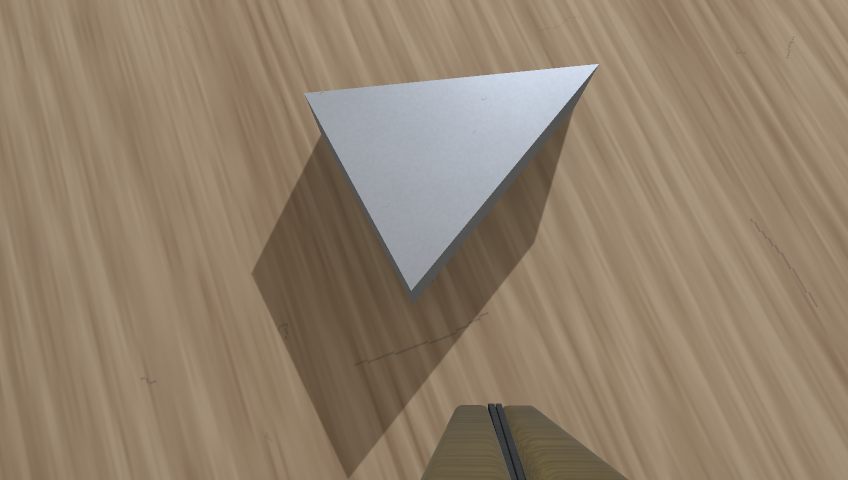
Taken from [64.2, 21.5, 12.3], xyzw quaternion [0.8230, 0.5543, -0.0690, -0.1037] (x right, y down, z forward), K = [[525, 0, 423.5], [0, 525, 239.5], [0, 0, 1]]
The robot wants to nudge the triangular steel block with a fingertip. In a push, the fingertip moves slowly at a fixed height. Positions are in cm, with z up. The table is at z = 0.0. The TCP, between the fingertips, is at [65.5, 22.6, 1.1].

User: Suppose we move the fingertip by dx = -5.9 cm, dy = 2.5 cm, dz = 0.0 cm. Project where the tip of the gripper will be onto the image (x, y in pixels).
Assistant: [491, 128]

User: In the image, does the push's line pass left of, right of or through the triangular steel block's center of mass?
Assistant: Right of it

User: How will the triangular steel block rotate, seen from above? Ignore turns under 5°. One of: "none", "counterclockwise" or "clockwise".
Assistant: counterclockwise
